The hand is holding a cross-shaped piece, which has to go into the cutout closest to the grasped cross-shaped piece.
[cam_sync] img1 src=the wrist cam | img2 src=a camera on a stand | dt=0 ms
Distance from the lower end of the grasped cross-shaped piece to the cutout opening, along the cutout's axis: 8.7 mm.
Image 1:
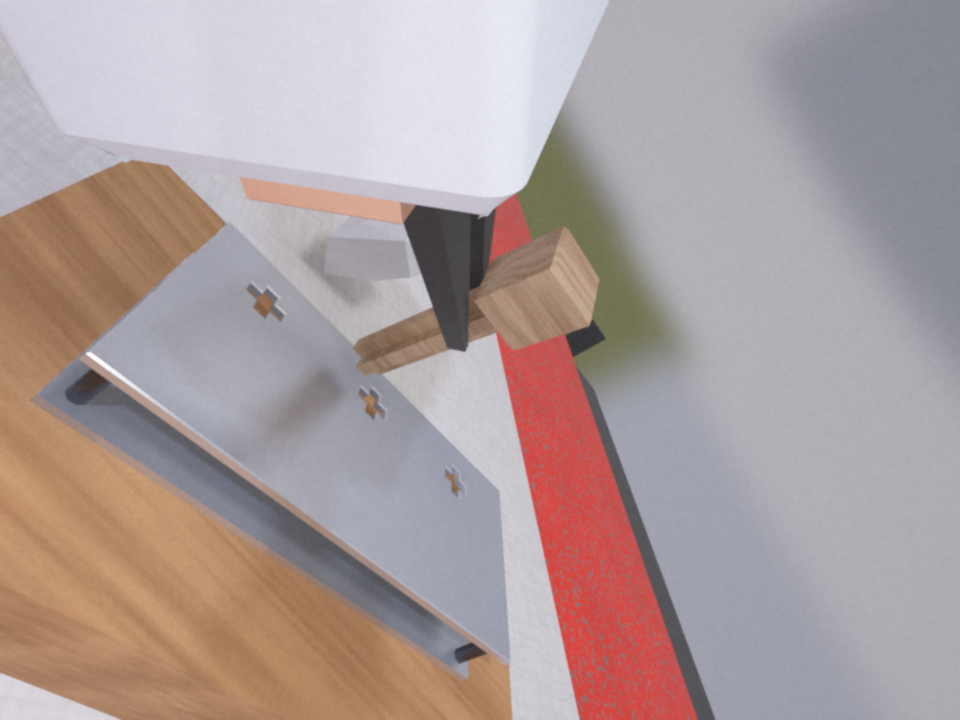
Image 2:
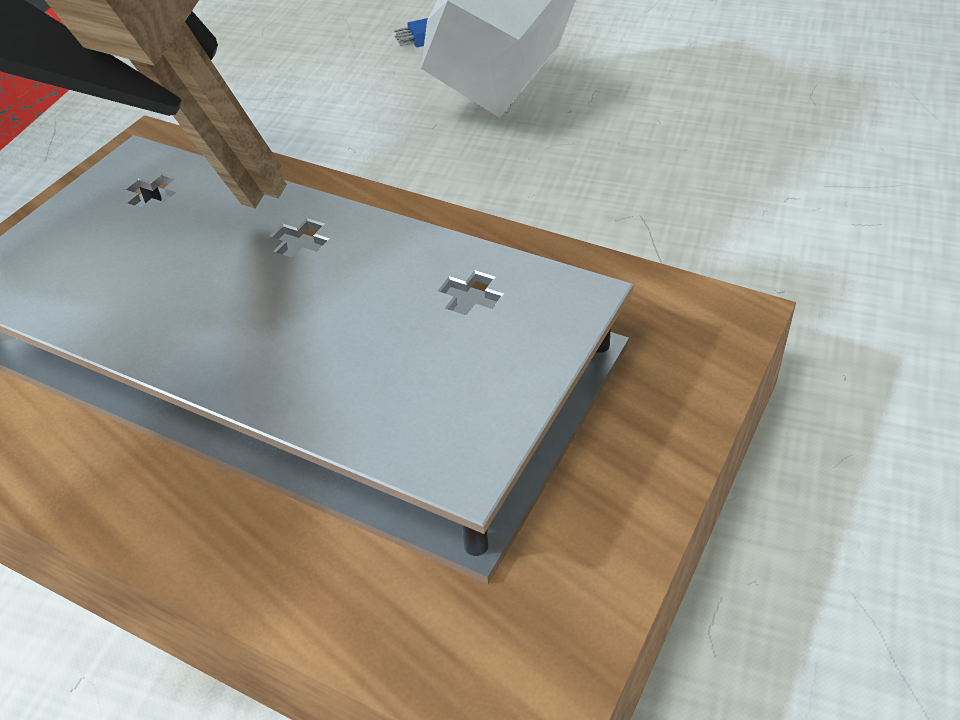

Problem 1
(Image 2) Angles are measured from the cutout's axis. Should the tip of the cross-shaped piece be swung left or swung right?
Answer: It should be swung left.

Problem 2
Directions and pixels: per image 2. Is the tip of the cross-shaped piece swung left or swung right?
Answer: It's swung right.

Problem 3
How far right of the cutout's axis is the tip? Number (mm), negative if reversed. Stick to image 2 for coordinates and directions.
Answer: -6.1

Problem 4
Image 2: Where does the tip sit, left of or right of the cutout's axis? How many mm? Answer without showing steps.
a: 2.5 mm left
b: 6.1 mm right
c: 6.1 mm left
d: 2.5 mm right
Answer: c

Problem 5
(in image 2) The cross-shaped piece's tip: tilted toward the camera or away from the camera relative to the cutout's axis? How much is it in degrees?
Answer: away, 15°

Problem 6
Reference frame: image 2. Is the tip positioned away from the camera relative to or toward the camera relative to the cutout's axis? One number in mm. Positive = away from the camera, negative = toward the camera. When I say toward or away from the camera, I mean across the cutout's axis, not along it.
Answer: 12.9

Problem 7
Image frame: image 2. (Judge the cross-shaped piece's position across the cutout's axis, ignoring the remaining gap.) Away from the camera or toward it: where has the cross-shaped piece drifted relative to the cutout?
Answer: Away from it

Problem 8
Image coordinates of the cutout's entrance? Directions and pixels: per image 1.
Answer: (373, 403)

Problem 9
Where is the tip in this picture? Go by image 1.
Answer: (368, 357)

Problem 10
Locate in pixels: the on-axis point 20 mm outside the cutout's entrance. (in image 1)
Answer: (418, 376)

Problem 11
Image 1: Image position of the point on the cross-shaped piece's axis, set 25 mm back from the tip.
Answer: (420, 336)

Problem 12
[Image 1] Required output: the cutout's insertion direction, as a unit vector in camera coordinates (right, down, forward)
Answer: [-0.82, 0.48, 0.31]

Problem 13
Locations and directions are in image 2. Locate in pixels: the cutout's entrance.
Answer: (299, 237)

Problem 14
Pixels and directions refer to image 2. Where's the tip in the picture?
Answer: (261, 184)

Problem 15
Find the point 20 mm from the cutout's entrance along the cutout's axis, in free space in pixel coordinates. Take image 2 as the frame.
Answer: (283, 170)

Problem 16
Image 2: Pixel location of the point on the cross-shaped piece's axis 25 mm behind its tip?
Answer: (216, 122)

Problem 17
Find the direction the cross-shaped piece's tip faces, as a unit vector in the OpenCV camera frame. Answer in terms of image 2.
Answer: [0.22, 0.42, 0.88]

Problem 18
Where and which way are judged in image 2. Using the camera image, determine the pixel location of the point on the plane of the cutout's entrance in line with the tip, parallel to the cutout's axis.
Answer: (268, 212)

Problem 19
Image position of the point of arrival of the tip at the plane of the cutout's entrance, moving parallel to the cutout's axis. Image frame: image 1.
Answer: (349, 369)

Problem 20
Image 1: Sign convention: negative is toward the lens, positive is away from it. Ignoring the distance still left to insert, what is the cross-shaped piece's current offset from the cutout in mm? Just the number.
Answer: -1.1

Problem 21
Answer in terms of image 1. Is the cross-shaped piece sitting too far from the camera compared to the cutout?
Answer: No
